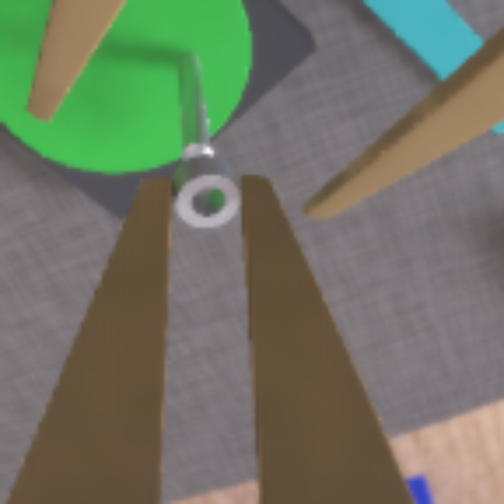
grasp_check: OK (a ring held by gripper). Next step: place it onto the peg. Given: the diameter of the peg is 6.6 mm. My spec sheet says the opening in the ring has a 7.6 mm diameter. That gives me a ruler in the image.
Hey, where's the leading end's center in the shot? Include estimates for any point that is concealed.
[202, 180]
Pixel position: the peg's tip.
[197, 158]
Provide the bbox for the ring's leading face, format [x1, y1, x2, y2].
[171, 153, 232, 206]
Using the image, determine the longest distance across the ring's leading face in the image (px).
62
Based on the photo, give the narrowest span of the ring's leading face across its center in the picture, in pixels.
51
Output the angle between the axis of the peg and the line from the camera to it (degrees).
32.4
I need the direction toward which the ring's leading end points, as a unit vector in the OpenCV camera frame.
[-0.12, -0.51, 0.85]
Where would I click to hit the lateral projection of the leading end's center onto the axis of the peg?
[199, 180]
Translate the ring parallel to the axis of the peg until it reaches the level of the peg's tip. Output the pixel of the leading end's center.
[200, 158]
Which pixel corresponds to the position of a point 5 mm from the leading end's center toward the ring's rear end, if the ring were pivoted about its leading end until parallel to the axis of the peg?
[203, 193]
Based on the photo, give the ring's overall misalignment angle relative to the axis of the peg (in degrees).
5.5
